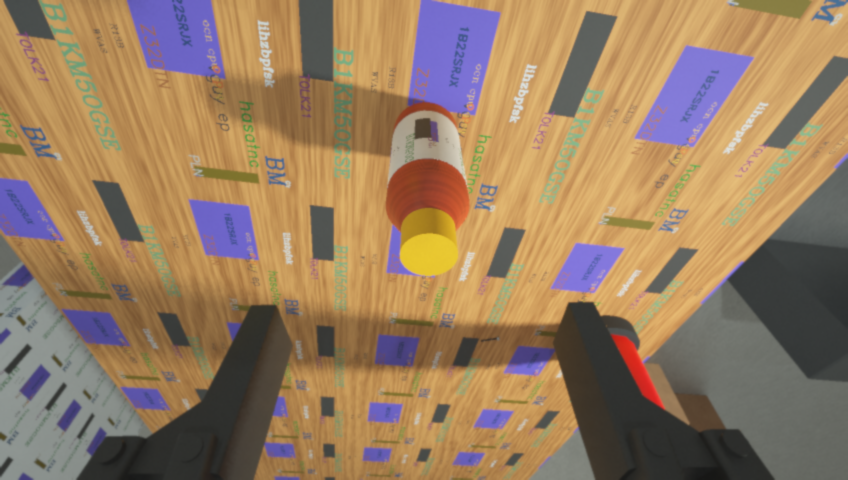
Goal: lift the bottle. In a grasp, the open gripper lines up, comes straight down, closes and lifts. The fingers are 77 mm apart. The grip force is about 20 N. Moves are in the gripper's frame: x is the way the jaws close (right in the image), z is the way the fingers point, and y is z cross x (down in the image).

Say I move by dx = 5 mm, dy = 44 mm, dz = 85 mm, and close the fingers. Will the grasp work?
Yes

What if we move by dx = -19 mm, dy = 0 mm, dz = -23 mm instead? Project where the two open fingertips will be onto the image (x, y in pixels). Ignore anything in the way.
(181, 407) and (507, 404)

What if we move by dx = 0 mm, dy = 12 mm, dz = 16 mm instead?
(307, 307) and (537, 305)

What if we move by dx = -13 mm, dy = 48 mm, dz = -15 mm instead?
(270, 450) and (501, 447)

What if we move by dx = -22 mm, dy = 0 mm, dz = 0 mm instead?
(207, 327) and (482, 324)
